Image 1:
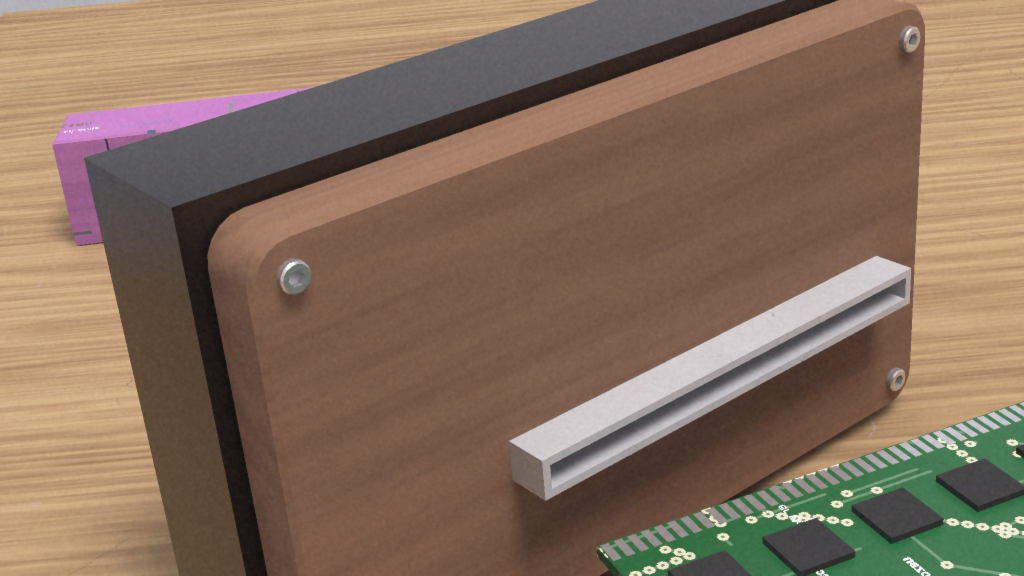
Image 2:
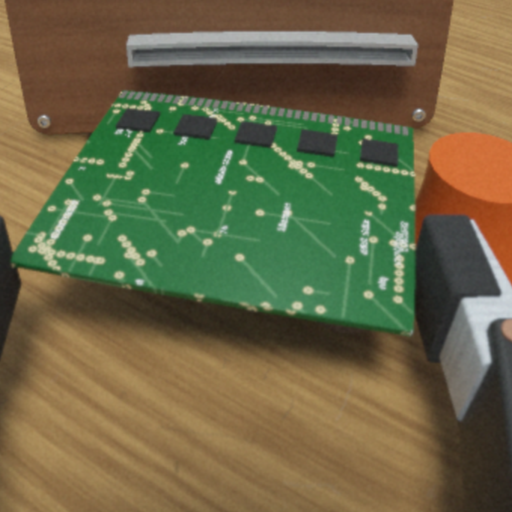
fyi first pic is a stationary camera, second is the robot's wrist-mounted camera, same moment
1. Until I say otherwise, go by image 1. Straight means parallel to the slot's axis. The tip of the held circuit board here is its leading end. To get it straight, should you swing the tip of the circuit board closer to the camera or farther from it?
closer

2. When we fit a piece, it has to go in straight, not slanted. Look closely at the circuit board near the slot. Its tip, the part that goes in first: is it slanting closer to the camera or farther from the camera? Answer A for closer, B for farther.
B

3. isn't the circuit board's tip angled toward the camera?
no

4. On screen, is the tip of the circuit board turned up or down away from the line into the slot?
up

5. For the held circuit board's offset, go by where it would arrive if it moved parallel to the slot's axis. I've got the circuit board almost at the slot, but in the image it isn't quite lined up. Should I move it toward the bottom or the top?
top

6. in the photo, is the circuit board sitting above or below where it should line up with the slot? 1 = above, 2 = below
2

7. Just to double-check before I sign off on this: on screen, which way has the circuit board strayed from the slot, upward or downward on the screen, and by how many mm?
Downward, 7 mm
